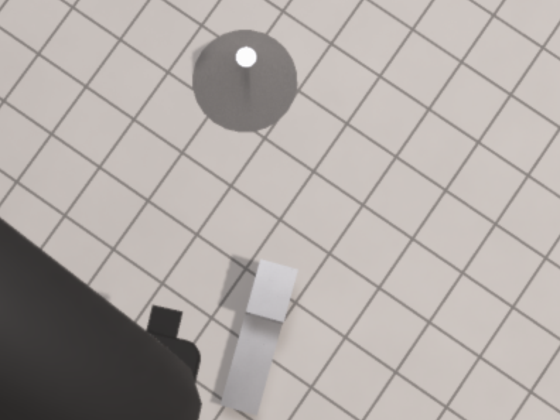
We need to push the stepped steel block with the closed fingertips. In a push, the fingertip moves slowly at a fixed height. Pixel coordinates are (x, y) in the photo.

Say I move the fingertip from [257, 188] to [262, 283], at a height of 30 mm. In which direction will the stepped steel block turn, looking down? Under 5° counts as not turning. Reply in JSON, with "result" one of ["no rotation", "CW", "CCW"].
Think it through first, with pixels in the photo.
In the photo, it goes mostly down.
The center of mass is at [263, 321].
The push's line passes through the center of mass.
Pushing down, through the center of mass, slides it with almost no turn.
Answer: {"result": "no rotation"}
